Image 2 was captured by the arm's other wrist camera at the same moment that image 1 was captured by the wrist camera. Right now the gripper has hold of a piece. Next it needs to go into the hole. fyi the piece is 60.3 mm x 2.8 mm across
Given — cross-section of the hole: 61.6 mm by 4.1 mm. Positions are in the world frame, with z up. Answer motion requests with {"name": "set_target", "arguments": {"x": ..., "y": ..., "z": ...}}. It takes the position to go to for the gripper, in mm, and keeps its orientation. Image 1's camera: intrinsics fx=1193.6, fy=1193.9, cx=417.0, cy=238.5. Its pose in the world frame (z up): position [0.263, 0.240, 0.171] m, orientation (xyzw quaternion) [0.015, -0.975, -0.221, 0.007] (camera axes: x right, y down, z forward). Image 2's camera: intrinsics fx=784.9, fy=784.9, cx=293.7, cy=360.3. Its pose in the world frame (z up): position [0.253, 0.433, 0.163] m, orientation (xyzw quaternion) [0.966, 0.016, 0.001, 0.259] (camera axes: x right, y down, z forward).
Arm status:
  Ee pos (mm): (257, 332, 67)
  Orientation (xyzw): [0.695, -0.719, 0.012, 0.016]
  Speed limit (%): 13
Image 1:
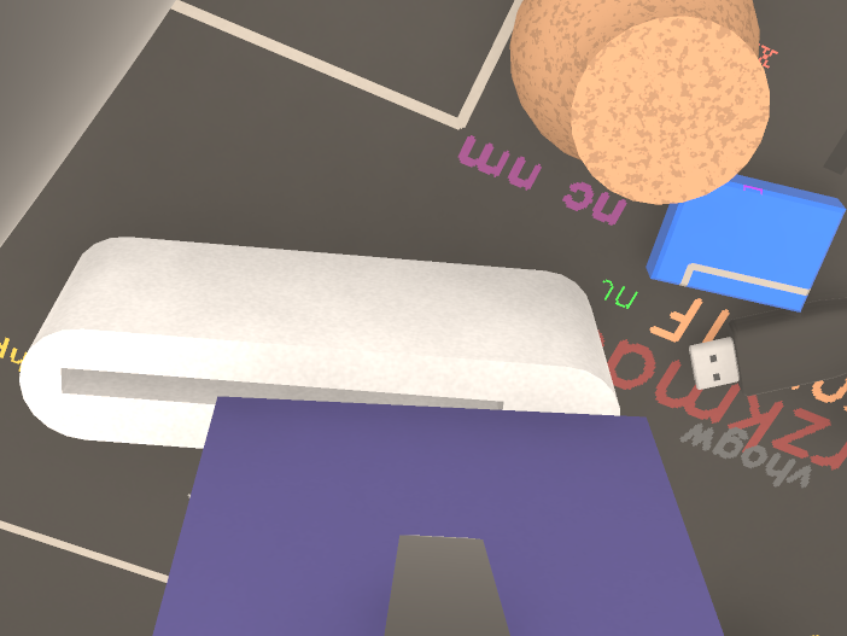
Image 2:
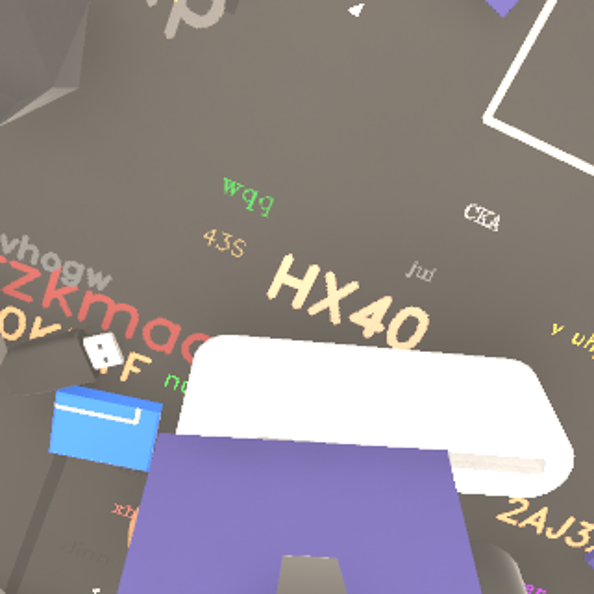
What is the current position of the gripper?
(257, 332, 67)
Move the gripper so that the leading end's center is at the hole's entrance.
{"name": "set_target", "arguments": {"x": 278, "y": 330, "z": 67}}
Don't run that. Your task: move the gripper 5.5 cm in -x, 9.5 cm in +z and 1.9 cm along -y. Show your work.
Now at (257, 332, 67)
Move by (-55, -19, 95)
x: 257 - 55 = 202
y: 332 - 19 = 313
z: 67 + 95 = 162
Final answer: {"name": "set_target", "arguments": {"x": 202, "y": 313, "z": 162}}
